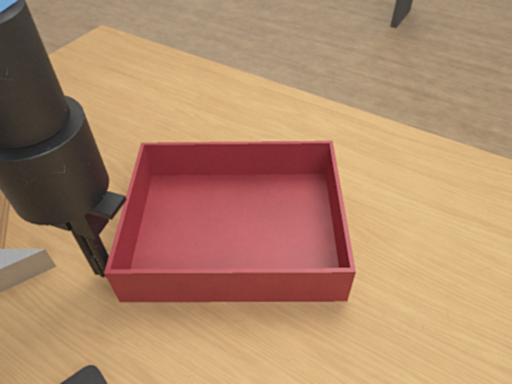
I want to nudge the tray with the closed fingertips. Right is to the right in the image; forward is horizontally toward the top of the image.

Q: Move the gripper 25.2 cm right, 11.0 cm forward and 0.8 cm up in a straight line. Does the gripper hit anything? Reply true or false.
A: true
